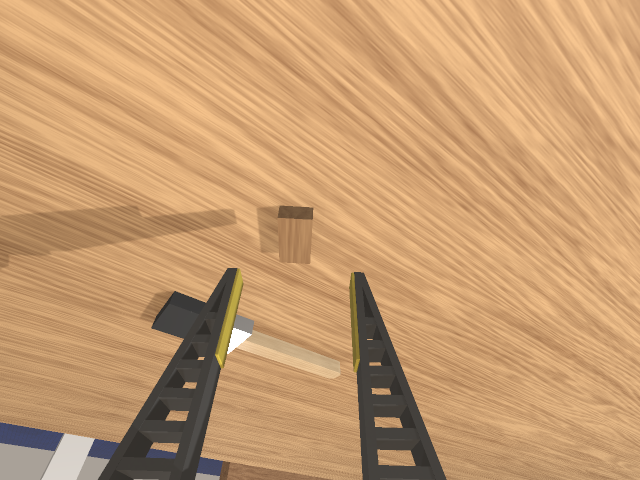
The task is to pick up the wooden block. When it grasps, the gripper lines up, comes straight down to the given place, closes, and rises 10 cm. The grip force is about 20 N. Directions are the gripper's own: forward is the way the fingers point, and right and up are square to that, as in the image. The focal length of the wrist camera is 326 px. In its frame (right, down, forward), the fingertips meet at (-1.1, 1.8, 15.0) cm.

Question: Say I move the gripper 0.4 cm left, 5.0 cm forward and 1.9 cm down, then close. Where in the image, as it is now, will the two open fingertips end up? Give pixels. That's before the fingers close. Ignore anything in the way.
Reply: (255, 231) and (337, 234)

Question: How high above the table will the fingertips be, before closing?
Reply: 0.7 cm

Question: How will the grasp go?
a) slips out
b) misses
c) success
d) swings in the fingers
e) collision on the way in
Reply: c
